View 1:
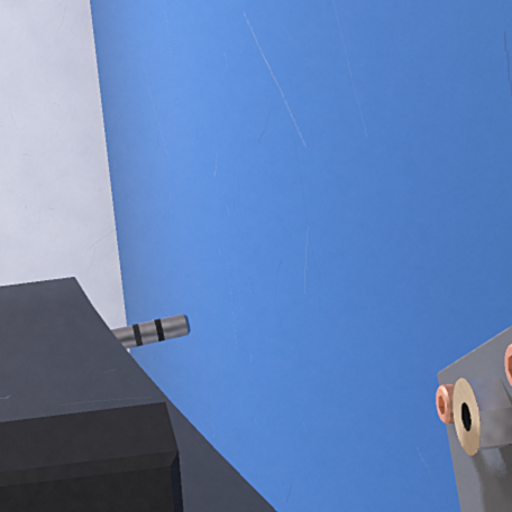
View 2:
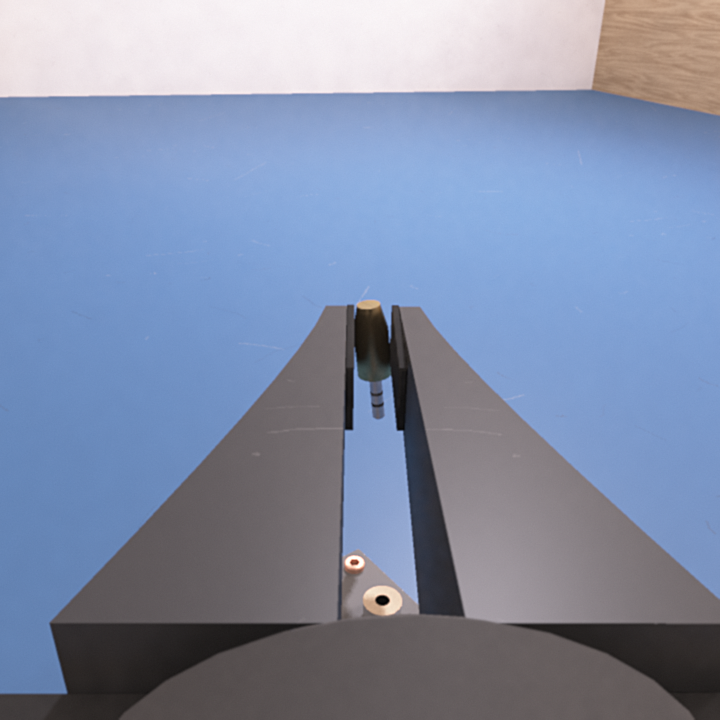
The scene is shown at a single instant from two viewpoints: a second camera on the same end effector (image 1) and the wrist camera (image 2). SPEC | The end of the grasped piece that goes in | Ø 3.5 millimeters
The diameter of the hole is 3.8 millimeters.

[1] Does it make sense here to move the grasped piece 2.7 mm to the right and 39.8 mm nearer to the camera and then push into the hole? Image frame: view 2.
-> No. Swing the grasped piece's rear end 6.0 deg to the right, pivoting on its leading end. Then make that move, and guide it straight in.
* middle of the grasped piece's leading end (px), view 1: (188, 323)
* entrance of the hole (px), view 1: (466, 416)
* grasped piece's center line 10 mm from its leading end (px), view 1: (126, 337)
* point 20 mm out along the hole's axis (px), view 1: (306, 436)
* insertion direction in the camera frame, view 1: [0.99, -0.12, -0.04]
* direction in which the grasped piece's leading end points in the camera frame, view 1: [0.97, -0.22, -0.09]
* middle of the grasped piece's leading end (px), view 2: (378, 417)
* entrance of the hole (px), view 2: (382, 600)
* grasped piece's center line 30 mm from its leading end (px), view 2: (369, 319)
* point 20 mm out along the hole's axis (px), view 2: (384, 538)
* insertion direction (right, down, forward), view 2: [-0.02, 0.89, 0.46]
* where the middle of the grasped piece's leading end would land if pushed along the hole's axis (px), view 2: (376, 500)
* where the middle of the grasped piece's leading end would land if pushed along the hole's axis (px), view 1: (376, 299)

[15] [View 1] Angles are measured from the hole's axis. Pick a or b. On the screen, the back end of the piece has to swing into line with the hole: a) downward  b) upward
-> b

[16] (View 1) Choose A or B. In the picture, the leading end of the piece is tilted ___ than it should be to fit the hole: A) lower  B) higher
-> B
